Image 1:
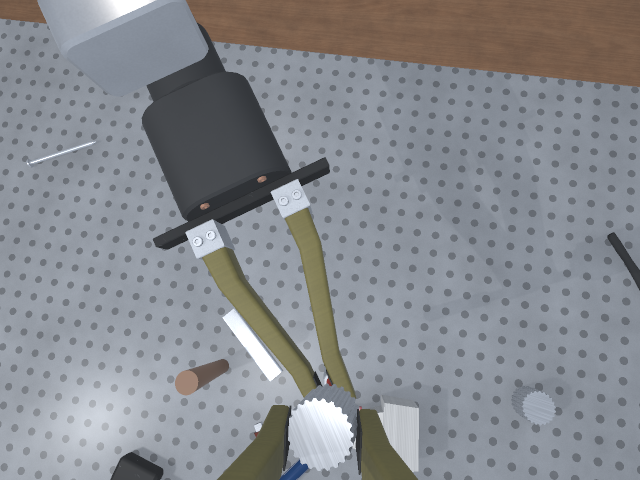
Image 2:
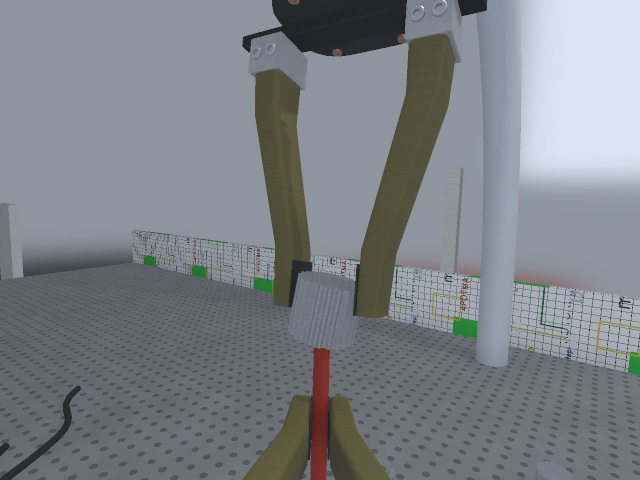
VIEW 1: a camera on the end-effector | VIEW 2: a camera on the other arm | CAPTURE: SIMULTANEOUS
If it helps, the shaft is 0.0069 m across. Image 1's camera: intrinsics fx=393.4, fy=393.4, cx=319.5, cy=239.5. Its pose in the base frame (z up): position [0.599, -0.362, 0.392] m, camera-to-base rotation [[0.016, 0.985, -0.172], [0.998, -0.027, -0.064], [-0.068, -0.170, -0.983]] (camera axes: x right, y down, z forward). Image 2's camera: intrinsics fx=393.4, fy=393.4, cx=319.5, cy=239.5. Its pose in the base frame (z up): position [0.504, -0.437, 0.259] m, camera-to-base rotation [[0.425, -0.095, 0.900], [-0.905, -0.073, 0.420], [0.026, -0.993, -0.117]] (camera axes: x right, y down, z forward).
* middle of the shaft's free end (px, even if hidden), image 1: (333, 418)
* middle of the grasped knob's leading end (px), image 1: (330, 415)
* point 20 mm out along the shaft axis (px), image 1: (333, 435)
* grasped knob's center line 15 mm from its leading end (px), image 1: (323, 426)
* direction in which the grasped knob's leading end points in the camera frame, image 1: [0.23, 0.10, 0.97]
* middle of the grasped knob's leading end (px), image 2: (320, 335)
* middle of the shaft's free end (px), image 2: (321, 349)
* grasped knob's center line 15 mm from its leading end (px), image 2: (327, 300)
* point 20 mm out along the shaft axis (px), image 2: (323, 302)
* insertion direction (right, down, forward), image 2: [-0.03, 1.00, 0.01]
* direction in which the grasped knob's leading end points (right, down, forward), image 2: [-0.20, 0.97, 0.13]
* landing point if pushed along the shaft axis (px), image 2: (320, 351)
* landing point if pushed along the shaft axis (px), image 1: (330, 409)

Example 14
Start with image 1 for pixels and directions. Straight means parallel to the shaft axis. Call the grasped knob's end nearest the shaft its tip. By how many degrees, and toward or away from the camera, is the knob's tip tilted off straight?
2 degrees, away from the camera.

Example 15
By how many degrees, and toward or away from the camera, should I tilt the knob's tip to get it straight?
2 degrees, toward the camera.

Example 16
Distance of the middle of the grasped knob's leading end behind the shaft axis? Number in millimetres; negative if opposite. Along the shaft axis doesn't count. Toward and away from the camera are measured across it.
-3.9

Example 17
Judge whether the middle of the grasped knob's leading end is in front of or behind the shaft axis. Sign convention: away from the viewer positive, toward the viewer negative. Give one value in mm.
-3.9
